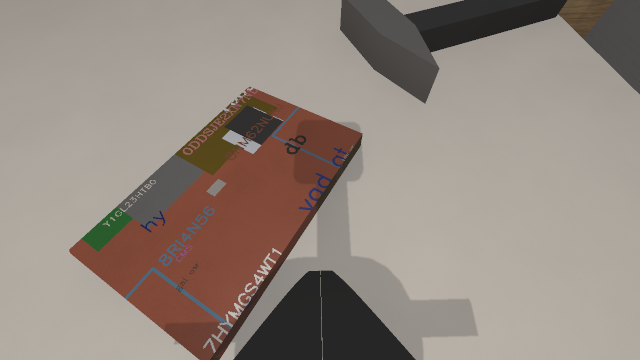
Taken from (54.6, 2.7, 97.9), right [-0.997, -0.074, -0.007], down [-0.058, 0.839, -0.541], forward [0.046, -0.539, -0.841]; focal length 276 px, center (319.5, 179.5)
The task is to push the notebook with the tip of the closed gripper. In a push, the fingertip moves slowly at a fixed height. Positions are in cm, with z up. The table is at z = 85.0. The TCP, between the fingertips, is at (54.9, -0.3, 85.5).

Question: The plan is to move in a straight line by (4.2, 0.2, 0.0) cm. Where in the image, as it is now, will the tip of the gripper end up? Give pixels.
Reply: (225, 271)

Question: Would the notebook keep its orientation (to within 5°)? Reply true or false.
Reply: false

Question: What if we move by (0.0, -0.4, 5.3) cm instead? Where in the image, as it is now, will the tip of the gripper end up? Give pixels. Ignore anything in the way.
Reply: (320, 214)

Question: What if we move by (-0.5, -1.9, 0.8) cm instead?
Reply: (334, 228)
